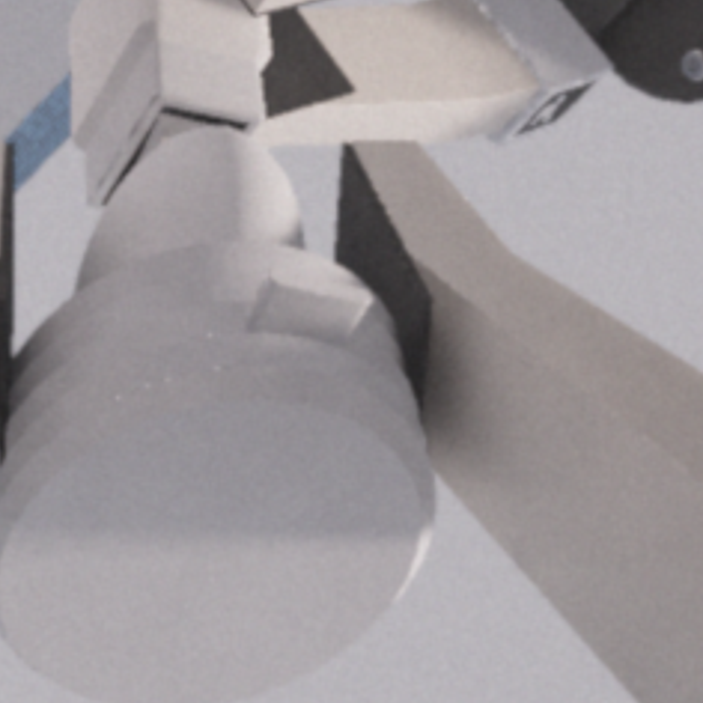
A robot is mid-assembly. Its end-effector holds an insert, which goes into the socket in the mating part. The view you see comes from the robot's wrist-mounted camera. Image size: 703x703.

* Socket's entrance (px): (172, 165)
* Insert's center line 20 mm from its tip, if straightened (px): (178, 344)
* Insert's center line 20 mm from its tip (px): (180, 314)
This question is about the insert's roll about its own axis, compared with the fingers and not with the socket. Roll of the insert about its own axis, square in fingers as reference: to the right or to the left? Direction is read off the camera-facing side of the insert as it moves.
Right
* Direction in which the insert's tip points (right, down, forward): [-0.01, -0.60, 0.80]
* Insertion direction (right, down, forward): [-0.01, -0.77, 0.63]
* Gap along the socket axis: 5.3 mm
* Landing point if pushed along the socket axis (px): (164, 139)
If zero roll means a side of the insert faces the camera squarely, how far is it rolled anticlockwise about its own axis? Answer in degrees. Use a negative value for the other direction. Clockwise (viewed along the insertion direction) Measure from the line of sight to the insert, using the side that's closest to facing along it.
-24
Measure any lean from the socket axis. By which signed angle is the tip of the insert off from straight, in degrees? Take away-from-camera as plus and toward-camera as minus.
+14°
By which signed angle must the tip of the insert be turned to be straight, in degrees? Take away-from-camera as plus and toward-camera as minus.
-14°
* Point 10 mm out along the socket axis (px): (177, 240)
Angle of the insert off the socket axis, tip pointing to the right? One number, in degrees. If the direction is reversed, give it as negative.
-1
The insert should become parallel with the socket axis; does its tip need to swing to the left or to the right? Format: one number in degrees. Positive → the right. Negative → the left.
1
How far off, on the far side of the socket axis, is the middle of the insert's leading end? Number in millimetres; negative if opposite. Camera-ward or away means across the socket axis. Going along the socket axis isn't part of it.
-4.9
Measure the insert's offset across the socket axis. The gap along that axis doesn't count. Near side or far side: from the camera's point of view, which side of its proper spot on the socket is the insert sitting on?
Near side
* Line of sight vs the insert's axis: 41 degrees
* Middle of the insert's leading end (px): (167, 179)
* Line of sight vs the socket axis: 54 degrees
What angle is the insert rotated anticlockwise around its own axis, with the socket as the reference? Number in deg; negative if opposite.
2
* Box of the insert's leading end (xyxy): [109, 113, 227, 240]
